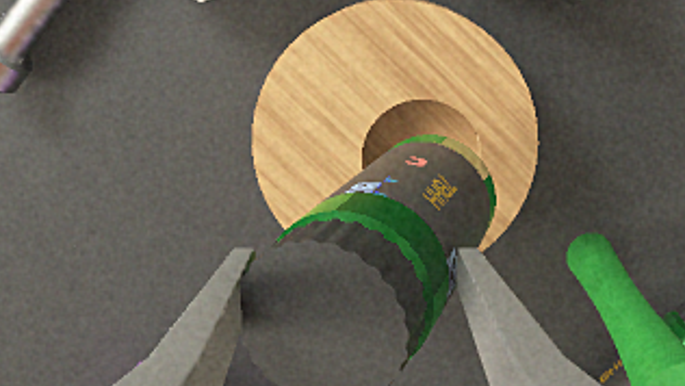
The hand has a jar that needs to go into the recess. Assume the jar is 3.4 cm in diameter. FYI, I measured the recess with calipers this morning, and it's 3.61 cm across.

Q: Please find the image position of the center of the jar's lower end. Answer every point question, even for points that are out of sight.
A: (434, 195)

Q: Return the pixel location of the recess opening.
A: (421, 158)

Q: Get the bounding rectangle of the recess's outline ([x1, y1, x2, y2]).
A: [361, 99, 481, 216]

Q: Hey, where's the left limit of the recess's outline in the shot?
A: (361, 158)

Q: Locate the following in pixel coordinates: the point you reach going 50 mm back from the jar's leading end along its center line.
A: (378, 259)

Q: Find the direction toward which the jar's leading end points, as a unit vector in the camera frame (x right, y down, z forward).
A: [0.32, -0.19, 0.93]

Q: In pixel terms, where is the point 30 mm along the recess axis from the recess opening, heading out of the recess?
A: (424, 184)

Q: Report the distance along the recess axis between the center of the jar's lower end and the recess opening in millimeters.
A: Hard to tell when looking along the axis: roughly 7 to 32 mm. A look from the side would help.

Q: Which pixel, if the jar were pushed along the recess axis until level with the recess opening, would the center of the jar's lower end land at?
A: (431, 171)

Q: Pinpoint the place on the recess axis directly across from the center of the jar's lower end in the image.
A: (423, 180)

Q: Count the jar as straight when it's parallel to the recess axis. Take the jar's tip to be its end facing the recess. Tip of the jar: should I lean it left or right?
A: Left.

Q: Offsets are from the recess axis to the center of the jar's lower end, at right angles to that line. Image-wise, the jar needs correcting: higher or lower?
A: Higher

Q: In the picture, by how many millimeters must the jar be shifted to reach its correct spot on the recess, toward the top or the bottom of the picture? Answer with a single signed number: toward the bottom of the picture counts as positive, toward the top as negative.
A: -3.9 mm

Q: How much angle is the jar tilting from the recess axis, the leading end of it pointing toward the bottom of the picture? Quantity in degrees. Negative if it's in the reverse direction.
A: -1

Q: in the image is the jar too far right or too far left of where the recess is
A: too far right

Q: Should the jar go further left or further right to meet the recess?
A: left
